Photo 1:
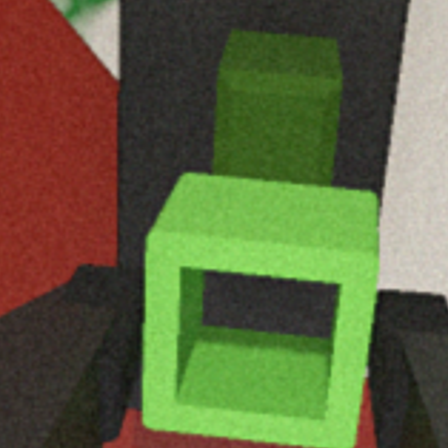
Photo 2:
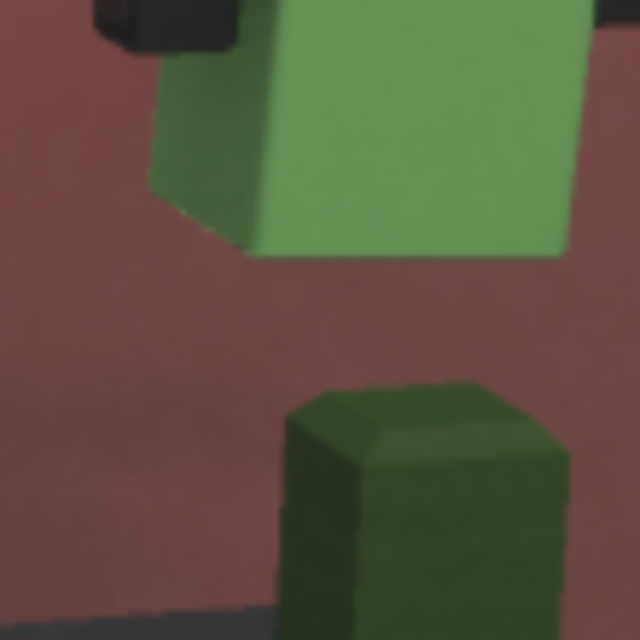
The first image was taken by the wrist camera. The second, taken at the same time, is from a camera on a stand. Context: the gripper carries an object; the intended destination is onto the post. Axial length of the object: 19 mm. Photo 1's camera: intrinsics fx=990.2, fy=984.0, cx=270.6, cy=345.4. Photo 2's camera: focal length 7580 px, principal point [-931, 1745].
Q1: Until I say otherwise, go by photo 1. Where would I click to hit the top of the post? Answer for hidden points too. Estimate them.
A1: [275, 139]
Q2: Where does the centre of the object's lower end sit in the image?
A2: [271, 273]
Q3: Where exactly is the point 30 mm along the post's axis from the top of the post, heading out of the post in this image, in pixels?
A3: [268, 228]
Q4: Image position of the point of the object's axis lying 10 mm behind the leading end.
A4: [263, 308]
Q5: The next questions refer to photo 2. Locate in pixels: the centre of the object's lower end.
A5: [353, 224]
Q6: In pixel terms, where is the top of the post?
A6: [428, 404]
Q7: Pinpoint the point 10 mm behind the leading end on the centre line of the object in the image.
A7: [369, 76]
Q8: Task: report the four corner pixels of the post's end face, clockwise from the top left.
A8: [324, 391], [474, 380], [533, 417], [381, 428]
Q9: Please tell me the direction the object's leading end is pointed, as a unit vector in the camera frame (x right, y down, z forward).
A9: [-0.04, 0.92, 0.39]
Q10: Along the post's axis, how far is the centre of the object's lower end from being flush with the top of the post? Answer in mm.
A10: 9 mm
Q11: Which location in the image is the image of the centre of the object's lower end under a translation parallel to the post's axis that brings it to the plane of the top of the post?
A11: [346, 359]
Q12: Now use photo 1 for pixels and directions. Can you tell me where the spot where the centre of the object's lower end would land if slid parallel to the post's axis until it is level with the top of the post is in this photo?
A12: [272, 243]
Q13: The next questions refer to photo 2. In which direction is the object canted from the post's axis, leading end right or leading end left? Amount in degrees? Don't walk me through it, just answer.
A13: 3° left
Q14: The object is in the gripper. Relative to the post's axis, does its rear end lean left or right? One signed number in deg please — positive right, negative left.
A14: 3
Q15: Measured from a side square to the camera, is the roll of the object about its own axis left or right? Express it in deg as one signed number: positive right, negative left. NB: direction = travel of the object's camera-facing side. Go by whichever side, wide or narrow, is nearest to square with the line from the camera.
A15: 22
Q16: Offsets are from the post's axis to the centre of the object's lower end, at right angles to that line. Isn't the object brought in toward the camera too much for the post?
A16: No
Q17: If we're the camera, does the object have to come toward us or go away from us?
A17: toward us
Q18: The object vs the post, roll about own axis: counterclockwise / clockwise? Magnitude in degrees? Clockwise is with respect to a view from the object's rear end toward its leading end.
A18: 0°
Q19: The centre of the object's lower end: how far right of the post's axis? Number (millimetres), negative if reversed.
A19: -6
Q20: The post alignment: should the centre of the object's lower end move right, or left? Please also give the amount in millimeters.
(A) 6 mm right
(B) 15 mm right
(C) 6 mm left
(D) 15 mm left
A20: A
